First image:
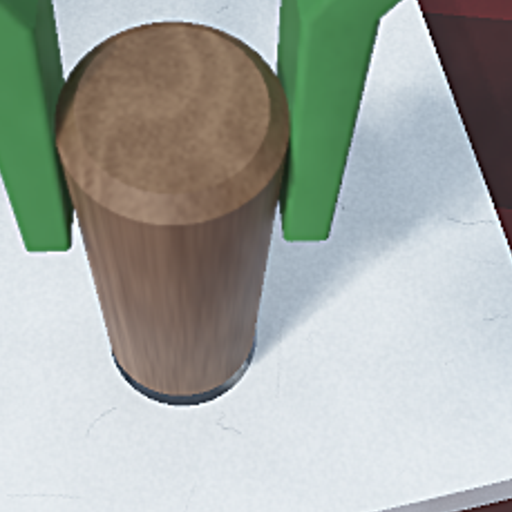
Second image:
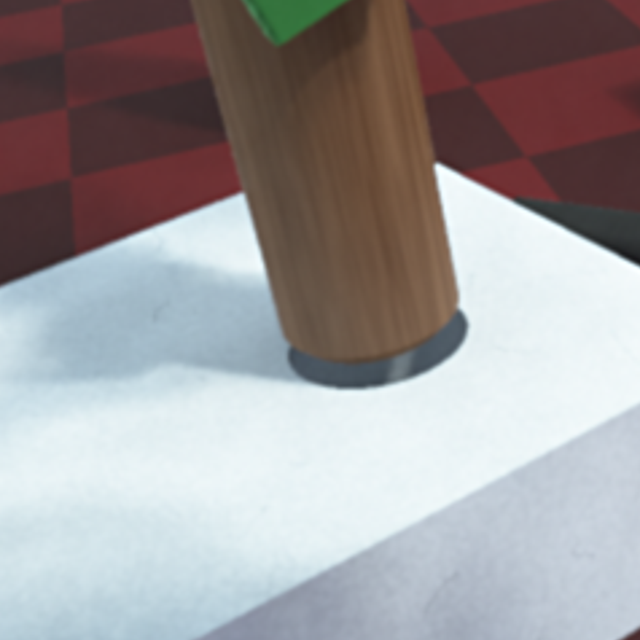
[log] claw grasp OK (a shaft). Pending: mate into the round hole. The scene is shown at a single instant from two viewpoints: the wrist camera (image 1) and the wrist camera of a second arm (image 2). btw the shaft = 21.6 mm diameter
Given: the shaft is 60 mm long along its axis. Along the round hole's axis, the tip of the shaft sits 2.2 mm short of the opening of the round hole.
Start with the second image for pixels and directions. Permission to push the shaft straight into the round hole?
Yes. It's lined up and straight, so slide it straight in.
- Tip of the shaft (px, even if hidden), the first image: (181, 329)
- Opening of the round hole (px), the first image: (183, 335)
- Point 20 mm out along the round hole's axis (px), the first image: (181, 285)
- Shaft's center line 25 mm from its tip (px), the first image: (178, 262)
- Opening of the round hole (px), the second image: (378, 339)
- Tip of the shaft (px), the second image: (374, 324)
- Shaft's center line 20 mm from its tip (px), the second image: (338, 172)
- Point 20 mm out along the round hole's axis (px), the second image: (344, 189)
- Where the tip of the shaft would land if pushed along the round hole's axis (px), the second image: (377, 340)
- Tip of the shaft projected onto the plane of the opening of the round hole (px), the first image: (182, 334)
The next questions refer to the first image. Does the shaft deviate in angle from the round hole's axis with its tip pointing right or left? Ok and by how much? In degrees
0 degrees
